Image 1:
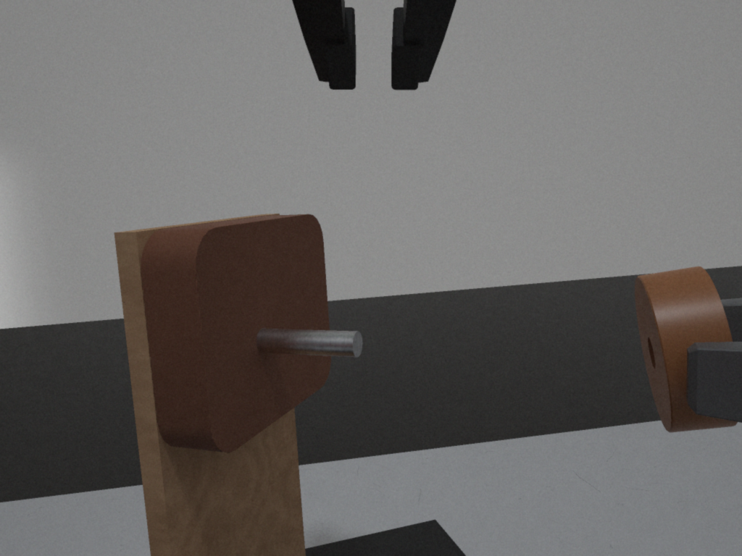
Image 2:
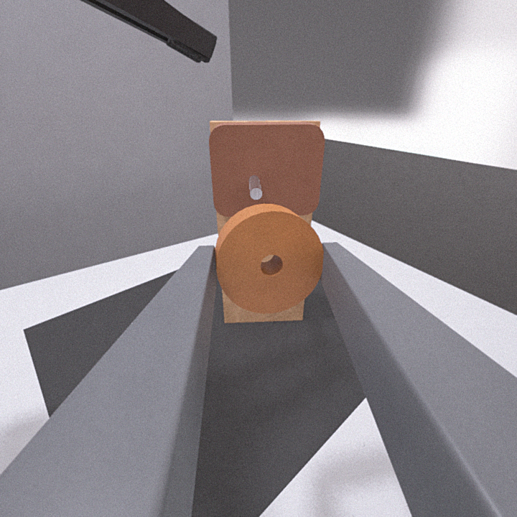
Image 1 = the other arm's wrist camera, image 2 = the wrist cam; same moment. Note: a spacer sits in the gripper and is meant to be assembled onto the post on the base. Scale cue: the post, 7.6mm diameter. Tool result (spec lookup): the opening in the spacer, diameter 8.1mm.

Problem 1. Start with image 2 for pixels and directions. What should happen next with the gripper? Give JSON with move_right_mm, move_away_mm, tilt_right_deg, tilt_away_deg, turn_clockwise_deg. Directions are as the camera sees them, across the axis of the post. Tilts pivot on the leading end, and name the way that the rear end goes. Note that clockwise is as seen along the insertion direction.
{"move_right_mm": 0.4, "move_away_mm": 0.9, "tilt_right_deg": -8, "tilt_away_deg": 8, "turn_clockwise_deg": 0}
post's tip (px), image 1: [357, 344]
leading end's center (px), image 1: [651, 352]
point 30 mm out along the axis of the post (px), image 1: [458, 348]
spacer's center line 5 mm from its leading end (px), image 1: [673, 350]
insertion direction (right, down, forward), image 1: [-0.93, 0.00, 0.36]
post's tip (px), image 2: [256, 193]
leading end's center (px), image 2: [264, 252]
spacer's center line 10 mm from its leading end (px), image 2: [269, 261]
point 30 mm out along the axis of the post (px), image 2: [258, 210]
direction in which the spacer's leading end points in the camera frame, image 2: [-0.17, -0.35, 0.92]
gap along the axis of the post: 78.9 mm
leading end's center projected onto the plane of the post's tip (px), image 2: [255, 192]
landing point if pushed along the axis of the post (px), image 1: [356, 341]
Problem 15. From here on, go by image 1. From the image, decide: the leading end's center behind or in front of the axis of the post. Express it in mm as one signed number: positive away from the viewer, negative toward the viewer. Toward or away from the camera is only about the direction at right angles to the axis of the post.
-0.7
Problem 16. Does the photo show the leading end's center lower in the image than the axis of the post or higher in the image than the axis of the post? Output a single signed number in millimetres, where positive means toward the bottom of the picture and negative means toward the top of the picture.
-0.7
